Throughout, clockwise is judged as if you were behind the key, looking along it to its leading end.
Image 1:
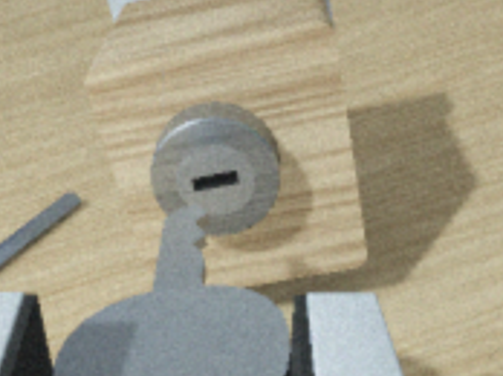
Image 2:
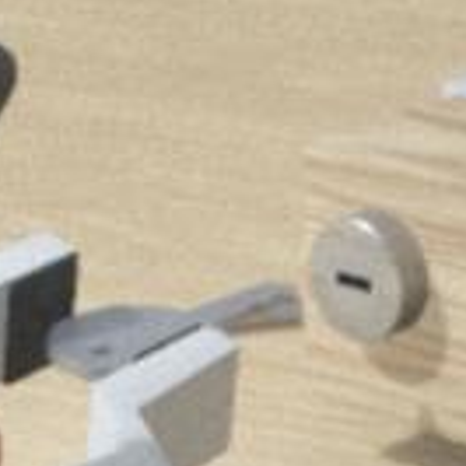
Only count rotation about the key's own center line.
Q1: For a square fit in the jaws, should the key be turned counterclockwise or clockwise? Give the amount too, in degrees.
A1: 9° clockwise
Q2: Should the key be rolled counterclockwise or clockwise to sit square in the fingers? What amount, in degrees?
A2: 9° clockwise
